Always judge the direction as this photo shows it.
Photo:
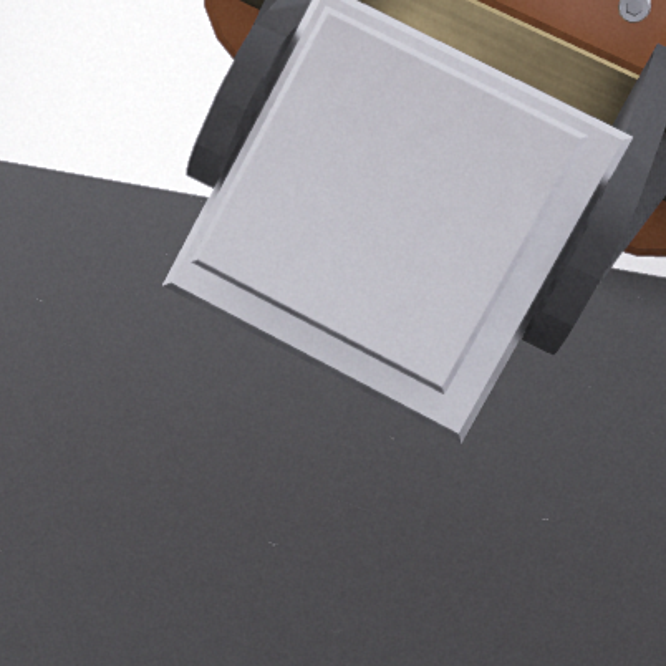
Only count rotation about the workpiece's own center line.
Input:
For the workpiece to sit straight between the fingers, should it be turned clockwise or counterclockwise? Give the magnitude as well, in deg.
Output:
counterclockwise, 1°

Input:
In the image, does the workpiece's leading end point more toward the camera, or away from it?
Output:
toward
